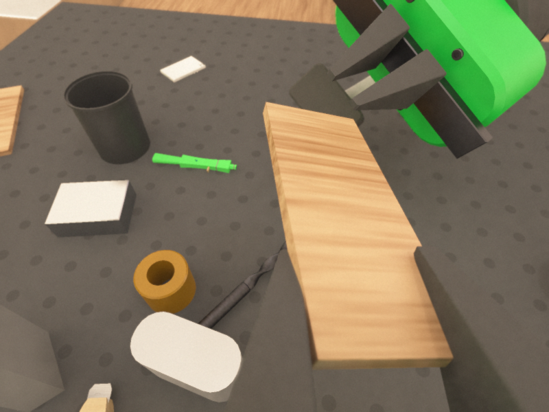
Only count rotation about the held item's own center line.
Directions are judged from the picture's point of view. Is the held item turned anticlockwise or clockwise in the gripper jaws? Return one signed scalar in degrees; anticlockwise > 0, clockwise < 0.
-16
